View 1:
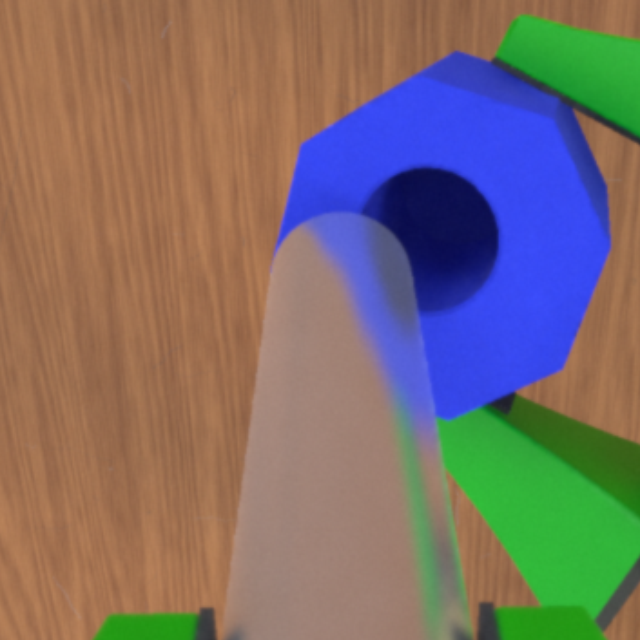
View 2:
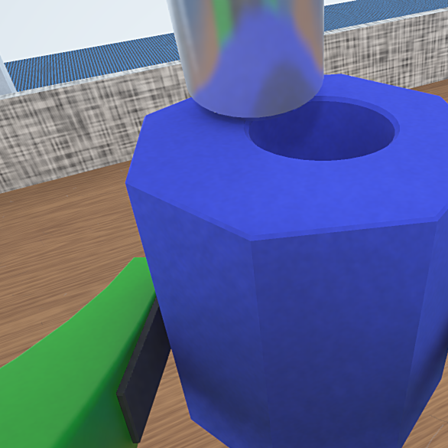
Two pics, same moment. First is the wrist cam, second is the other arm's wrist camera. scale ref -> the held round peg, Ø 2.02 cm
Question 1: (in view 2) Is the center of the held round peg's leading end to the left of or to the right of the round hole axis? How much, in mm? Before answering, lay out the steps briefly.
Tip at x=257, y=88, round hole at x=321, y=124
Gap along the axis ≈ 1.9 mm
Pushed straight in, it lands at x=257, y=100
Its miss has a component of 62.9 px to the left
Scale that way ≈ 6.82 px/mm
Offset = 62.9 / 6.82 = 9.2 mm
=> 9.2 mm left
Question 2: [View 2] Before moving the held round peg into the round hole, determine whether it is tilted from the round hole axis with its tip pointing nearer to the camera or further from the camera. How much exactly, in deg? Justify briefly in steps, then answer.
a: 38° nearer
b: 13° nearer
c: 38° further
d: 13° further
Tip at x=257, y=88
10 mm back along its center line: x=249, y=23
If it were straight, that would be at x=251, y=18
The difference has a component of 3.9 px nearer to the camera
At about 1.76 px/mm, that's 3.9 / 1.76 = 2.2 mm
Its back end leans asin(2.2 / 10) = 13° that way, so its tip points further from the camera
=> d
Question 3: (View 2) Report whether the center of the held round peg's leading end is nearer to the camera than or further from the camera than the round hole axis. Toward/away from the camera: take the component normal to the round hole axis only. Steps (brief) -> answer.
View 2: tip at x=257, y=88, round hole at x=321, y=124
View 1: tip at x=340, y=277, round hole at x=426, y=242
Let g be the gap along the axis, d the offset away from view 2's camera, and s the offset to the right in view 2
s ≈ -9.2 mm
In view 2 it looks 5.2 mm out along the axis: 0.92 g + 0.4 d + 0.03 s = 5.2
In view 1 it looks -8.1 mm across the axis (right is positive): -0.99 d - 0.12 s = -8.1
Solving: g = 1.9 mm, d = 9.3 mm
=> further
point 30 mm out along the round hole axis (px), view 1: x=393, y=298
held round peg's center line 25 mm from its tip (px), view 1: x=342, y=346
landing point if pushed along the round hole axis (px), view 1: x=343, y=274
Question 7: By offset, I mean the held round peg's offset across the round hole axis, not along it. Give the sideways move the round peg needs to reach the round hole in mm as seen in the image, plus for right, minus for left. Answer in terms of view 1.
+12.0 mm
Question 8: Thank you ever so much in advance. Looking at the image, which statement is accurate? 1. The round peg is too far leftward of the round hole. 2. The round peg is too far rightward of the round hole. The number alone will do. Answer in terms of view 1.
1
